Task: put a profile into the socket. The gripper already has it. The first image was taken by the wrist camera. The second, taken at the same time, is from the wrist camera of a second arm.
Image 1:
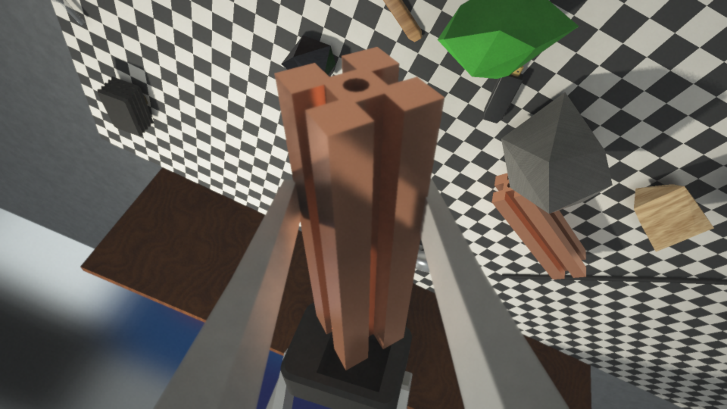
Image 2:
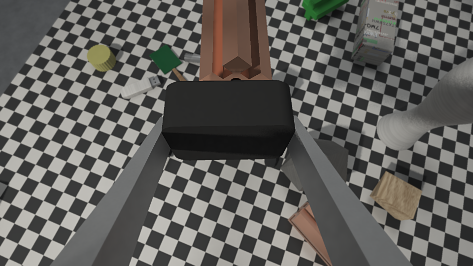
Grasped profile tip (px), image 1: (359, 326)
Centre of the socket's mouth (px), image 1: (357, 351)
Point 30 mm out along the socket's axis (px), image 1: (356, 322)
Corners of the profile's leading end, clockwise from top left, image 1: (316, 315), (370, 288), (403, 337), (345, 370)
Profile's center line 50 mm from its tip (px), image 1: (358, 264)
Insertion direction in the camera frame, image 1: [0.00, 0.70, 0.72]
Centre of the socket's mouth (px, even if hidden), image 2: (237, 102)
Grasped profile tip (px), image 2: (235, 81)
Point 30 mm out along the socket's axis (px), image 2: (235, 58)
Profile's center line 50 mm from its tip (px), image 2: (234, 18)
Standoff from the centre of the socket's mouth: 1.73 cm
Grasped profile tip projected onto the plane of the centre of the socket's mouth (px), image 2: (236, 107)
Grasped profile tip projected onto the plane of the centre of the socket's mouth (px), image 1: (359, 342)
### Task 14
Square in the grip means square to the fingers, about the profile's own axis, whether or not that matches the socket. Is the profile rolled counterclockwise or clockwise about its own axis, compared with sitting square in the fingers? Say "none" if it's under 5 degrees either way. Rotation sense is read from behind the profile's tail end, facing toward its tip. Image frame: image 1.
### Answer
Counterclockwise
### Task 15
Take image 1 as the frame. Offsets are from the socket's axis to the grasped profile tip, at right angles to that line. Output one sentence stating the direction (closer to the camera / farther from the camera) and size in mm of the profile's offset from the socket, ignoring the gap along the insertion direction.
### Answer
The profile is 4.5 mm farther from the camera.
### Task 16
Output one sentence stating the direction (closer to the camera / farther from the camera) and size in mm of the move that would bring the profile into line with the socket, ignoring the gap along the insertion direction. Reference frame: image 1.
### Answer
Move it 4.5 mm closer to the camera.
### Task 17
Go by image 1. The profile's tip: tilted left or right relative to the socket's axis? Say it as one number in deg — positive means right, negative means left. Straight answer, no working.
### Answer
0
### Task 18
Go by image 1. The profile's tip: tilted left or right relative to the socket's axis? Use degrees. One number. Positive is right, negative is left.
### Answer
0
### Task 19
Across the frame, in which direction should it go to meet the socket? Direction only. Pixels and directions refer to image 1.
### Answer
left
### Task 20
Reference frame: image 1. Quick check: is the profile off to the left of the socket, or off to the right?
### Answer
It's off to the right.
